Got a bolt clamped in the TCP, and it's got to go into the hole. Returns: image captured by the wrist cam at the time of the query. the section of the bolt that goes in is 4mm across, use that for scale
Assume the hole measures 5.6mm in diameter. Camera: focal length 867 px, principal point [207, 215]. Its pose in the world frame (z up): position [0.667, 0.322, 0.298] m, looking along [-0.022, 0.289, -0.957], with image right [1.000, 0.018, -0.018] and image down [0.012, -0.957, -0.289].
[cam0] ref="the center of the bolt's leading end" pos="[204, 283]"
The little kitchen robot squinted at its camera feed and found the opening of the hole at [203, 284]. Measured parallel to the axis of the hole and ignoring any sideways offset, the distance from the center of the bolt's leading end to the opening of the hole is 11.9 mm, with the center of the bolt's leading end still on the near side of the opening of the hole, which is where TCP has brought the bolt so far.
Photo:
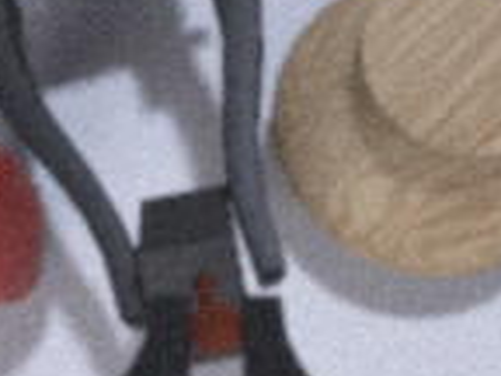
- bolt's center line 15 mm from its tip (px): [213, 317]
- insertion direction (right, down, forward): [-0.04, -0.35, 0.93]
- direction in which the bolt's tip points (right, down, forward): [-0.12, -0.35, 0.93]
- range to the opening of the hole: 19.6 cm
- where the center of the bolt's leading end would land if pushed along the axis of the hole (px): [202, 261]
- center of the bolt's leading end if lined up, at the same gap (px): [205, 309]

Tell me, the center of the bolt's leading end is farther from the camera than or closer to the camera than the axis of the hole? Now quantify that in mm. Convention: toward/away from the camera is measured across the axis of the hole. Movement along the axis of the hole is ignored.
5.9 mm closer

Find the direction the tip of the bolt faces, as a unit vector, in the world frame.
[-0.14, 0.61, -0.78]

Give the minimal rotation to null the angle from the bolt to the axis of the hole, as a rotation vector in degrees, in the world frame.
[0, -3, -3]

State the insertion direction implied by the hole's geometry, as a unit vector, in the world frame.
[-0.07, 0.61, -0.79]

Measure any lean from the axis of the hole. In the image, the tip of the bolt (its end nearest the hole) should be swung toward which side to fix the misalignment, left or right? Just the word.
right

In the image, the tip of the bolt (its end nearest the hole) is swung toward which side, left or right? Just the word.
left
